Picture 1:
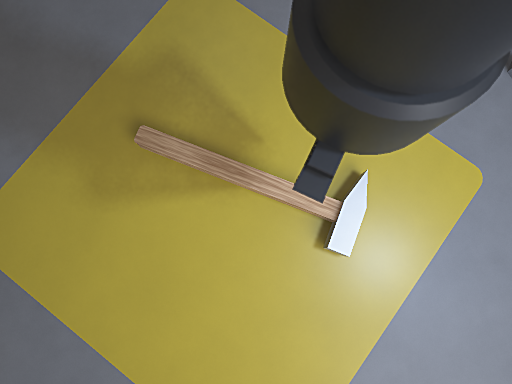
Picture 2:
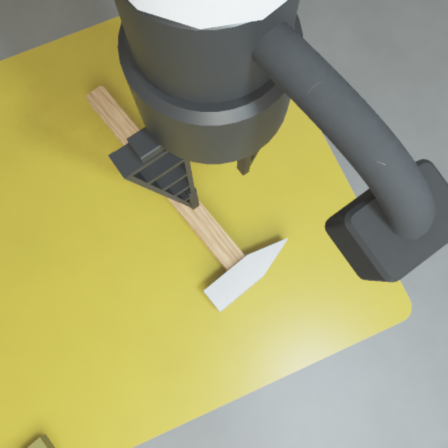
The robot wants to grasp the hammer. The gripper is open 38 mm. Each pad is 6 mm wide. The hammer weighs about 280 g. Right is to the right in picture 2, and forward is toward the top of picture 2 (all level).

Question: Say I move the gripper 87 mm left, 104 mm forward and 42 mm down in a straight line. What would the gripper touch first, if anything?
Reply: Nothing
